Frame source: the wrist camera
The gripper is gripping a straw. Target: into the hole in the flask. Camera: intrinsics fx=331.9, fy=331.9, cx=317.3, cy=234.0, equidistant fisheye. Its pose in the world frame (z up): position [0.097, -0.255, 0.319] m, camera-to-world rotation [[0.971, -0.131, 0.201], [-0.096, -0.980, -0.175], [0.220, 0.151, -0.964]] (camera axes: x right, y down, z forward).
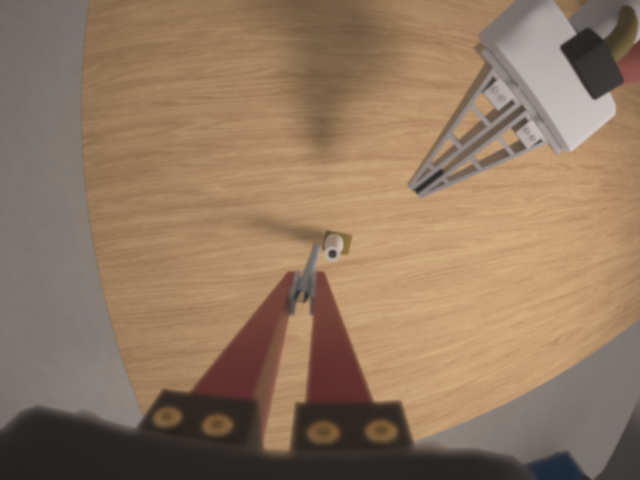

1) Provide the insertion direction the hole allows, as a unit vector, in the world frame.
[0.28, -0.09, -0.96]
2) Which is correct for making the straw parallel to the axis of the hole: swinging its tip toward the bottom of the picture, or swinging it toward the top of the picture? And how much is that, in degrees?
1° up
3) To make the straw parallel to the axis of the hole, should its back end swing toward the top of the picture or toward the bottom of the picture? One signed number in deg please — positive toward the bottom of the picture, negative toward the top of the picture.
1
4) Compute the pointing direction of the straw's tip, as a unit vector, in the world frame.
[0.24, -0.10, -0.97]
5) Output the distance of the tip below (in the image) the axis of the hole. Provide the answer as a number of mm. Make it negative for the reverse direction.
-5
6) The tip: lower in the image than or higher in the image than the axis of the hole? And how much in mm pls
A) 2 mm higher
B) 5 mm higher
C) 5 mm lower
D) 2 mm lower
B
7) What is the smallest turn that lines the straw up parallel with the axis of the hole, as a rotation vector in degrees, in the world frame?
[0, -2, 0]
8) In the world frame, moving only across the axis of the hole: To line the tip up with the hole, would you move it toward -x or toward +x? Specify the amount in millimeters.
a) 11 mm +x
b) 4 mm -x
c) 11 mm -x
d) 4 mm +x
a
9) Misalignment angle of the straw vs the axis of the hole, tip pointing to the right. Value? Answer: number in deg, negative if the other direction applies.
-2
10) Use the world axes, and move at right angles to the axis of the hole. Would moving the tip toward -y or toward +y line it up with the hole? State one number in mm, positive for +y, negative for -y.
-7
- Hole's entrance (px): (332, 254)
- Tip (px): (316, 247)
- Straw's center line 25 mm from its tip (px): (314, 251)
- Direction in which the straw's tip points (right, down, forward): [0.03, -0.08, 1.00]
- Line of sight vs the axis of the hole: 9°
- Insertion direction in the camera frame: [0.07, -0.09, 0.99]
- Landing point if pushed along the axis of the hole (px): (316, 246)
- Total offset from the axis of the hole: 13 mm
